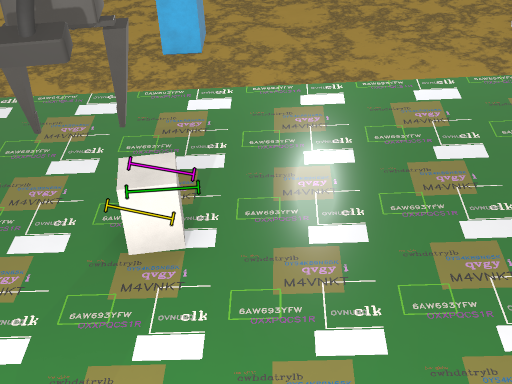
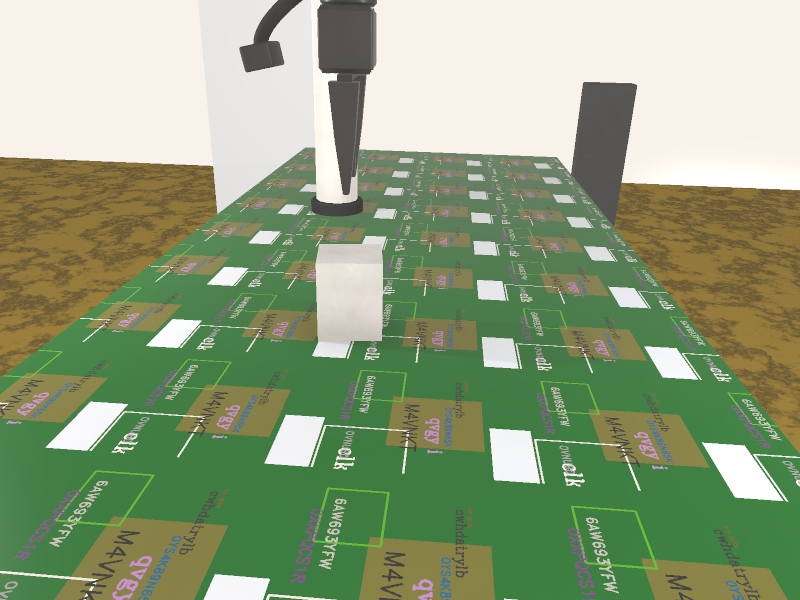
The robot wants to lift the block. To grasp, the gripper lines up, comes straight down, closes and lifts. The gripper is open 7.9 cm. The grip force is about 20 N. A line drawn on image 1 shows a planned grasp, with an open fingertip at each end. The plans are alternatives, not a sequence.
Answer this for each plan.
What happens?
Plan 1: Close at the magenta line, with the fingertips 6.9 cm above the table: It slips out as the fingers close.
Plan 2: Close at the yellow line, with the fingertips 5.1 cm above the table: It slips out as the fingers close.
